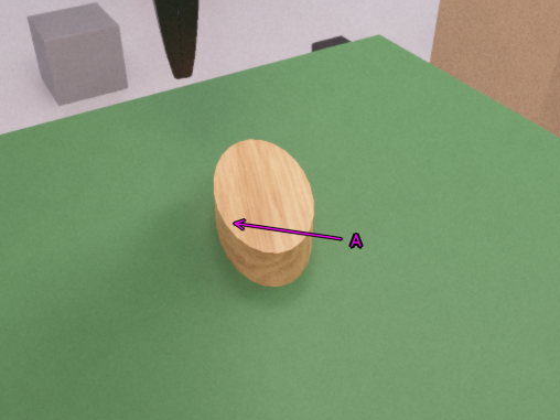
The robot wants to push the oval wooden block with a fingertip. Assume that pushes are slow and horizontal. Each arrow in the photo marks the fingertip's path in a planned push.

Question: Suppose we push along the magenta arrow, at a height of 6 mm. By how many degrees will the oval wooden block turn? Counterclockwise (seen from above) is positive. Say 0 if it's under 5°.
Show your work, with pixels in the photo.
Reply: The push goes from (341, 238) to (234, 223).
In the photo, it goes mostly left.
The center of mass is at (262, 206). Projected to the push's height, it's at (262, 216).
The push's line passes below the center of mass.
Pushing left, below the center of mass, turns it clockwise.
Answer: -36
